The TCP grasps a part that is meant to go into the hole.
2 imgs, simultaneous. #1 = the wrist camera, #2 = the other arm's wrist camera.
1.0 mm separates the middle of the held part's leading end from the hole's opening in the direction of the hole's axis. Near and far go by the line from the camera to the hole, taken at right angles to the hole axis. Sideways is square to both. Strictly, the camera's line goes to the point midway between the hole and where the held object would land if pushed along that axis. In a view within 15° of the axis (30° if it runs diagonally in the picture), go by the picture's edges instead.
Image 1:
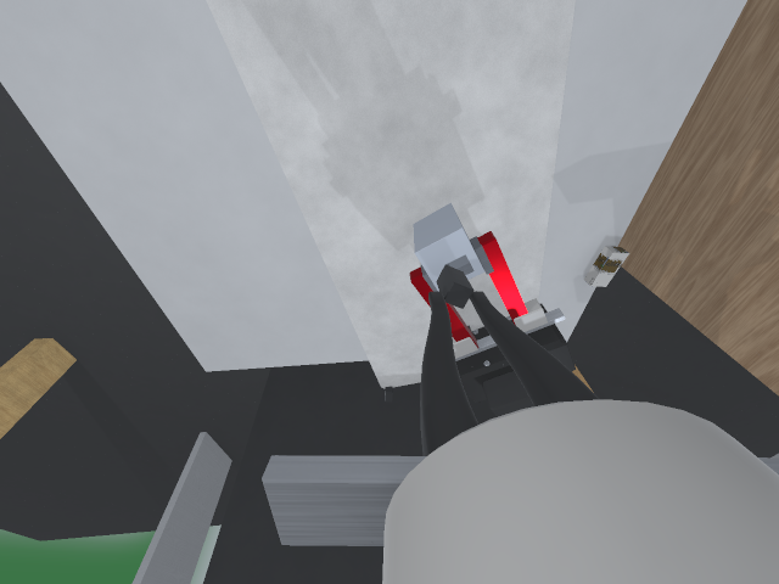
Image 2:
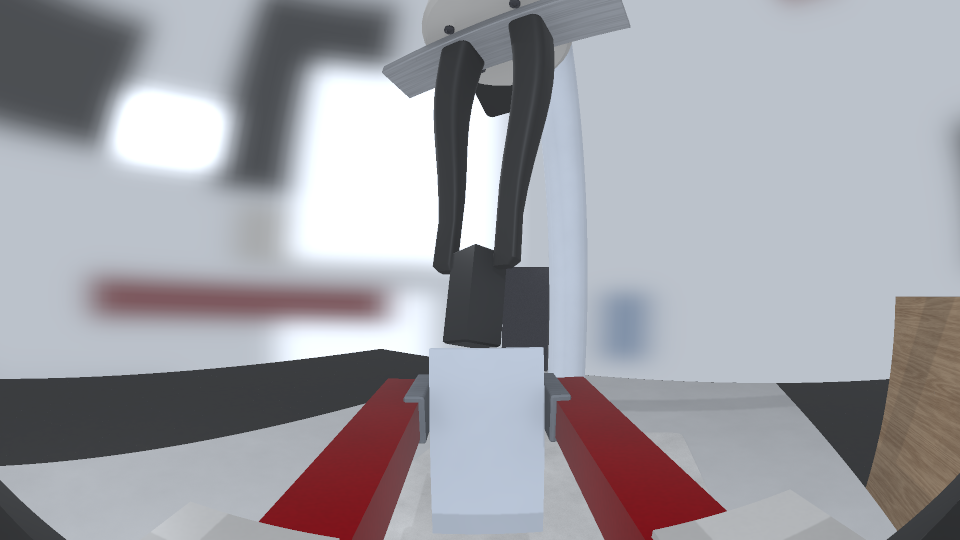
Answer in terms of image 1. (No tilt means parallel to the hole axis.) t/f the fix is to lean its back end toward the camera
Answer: false
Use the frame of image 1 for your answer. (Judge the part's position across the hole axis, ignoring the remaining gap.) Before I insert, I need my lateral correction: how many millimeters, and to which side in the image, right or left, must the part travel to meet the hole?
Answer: 8.1 mm, right
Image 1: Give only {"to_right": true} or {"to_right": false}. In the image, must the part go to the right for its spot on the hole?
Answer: {"to_right": true}
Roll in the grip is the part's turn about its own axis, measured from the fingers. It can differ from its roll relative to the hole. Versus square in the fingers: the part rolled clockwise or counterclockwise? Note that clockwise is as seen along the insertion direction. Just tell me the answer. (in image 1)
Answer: clockwise
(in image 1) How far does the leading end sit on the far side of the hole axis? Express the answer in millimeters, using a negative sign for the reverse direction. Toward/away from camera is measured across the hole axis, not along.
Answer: 3.4
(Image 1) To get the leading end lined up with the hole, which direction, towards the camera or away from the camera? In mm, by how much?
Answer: 3.4 mm towards
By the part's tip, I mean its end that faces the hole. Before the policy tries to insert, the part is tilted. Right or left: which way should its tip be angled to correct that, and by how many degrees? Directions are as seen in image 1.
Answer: Right, 4.2 degrees
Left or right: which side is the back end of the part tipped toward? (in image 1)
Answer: Right
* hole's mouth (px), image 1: x=460, y=267
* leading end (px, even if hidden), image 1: x=449, y=276
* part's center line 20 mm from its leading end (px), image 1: x=455, y=288
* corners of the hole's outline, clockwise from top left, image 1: x=446, y=264, x=465, y=254, x=474, y=271, x=455, y=280
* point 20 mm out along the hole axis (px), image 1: x=465, y=283
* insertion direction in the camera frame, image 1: [0.05, -0.52, 0.85]
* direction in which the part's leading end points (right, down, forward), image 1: [0.01, -0.41, 0.91]
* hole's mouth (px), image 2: x=498, y=348
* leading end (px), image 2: x=471, y=345
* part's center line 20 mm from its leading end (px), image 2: x=476, y=283
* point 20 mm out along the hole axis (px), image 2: x=497, y=285
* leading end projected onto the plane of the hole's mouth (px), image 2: x=471, y=348
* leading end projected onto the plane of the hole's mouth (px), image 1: x=449, y=275
